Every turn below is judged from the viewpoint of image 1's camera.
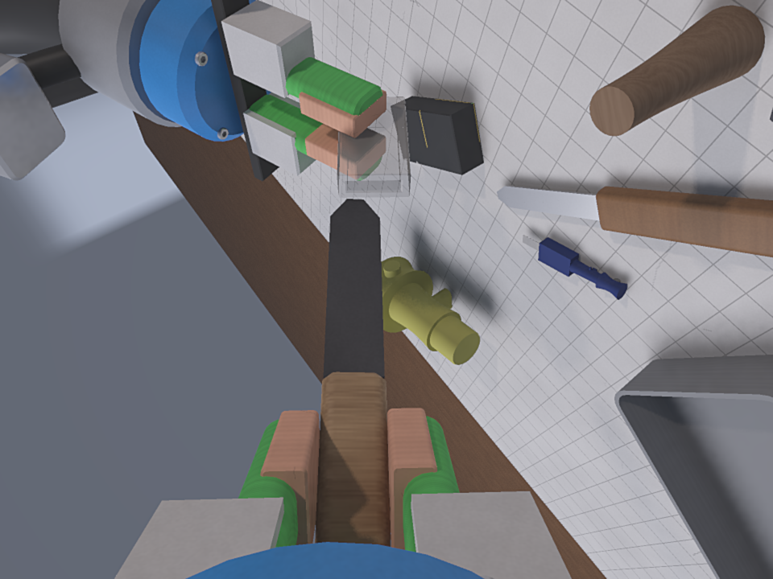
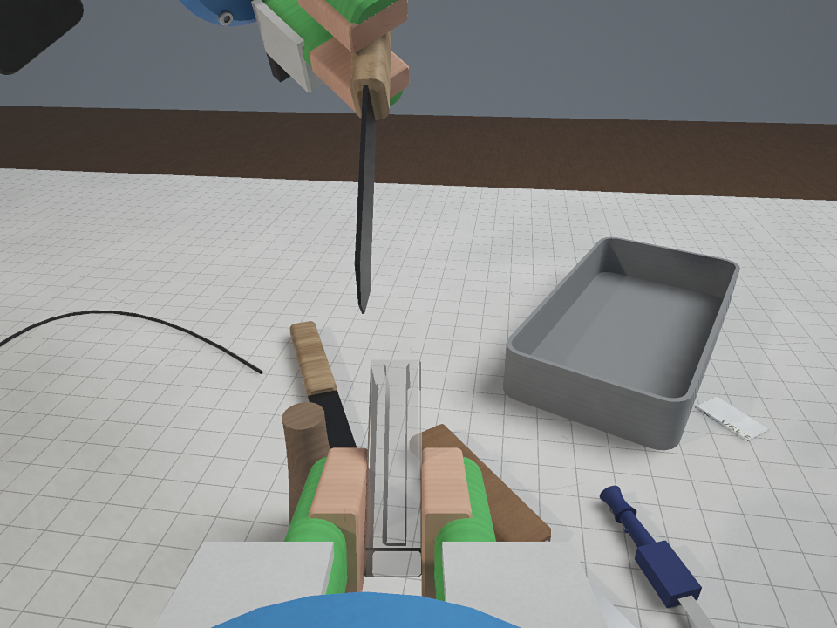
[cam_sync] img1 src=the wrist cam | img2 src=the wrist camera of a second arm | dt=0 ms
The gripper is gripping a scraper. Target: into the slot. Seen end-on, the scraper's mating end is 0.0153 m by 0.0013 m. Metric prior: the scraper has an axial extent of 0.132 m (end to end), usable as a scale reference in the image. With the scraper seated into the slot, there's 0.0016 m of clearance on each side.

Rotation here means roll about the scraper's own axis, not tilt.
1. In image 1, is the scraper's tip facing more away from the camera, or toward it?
away
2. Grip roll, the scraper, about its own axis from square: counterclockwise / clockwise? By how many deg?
clockwise, 4.5°
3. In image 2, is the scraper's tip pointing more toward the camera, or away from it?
toward
